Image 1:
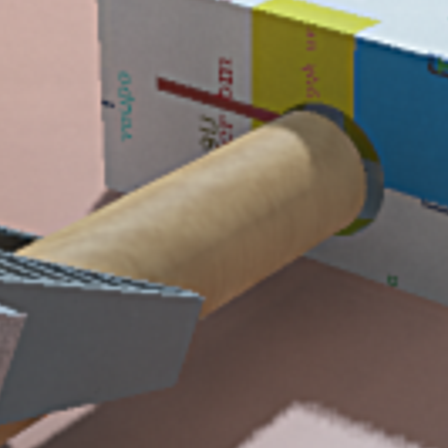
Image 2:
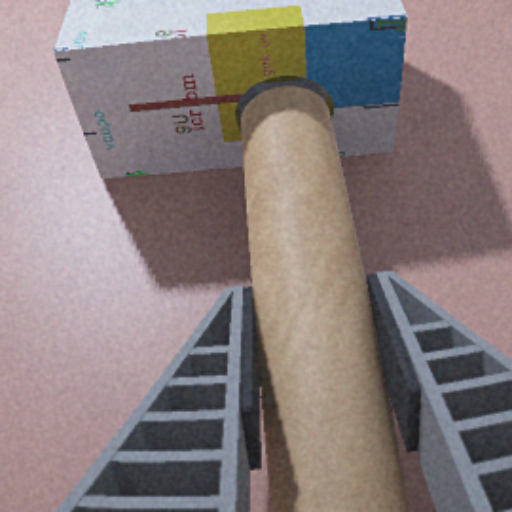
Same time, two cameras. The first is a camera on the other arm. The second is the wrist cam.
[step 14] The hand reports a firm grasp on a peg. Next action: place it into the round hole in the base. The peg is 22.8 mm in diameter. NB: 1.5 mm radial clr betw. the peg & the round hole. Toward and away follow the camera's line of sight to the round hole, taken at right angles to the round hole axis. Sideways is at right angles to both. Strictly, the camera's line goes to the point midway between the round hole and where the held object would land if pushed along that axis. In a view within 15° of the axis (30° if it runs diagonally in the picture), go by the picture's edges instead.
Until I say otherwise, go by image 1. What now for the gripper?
It's lined up and straight, so push it straight in.
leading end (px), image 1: (313, 171)
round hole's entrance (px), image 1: (325, 169)
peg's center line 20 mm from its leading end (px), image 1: (241, 212)
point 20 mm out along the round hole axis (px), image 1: (254, 211)
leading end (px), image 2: (285, 120)
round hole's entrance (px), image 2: (284, 113)
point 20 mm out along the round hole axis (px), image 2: (292, 171)
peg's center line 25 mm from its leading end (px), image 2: (296, 196)
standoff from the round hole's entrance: 3.5 mm
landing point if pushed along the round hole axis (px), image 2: (284, 111)
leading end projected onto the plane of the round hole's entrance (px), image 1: (325, 164)
